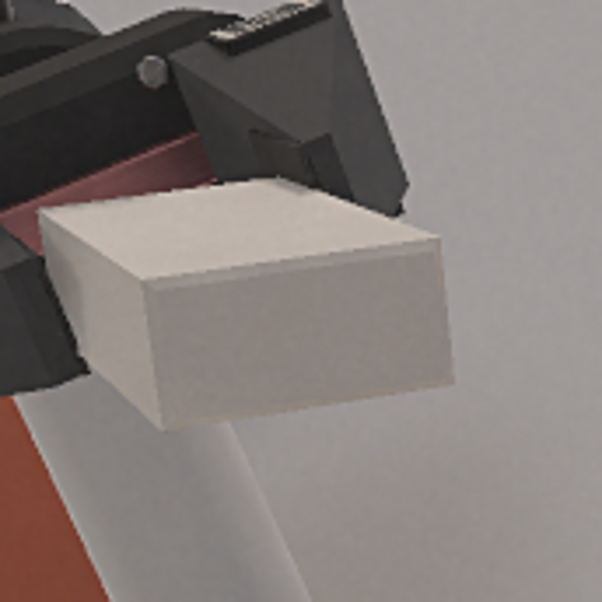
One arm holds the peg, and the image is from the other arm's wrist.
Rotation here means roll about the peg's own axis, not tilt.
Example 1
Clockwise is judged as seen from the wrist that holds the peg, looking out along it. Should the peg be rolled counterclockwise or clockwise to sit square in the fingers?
Clockwise

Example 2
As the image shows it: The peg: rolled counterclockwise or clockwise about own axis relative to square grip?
Clockwise
